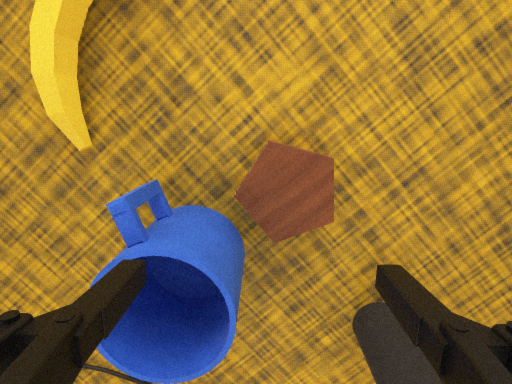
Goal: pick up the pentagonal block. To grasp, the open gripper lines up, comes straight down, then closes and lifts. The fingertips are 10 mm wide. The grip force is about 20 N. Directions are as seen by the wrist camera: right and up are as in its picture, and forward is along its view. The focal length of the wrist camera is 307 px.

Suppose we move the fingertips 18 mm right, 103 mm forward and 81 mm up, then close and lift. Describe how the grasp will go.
The fingers miss it, and close on air.
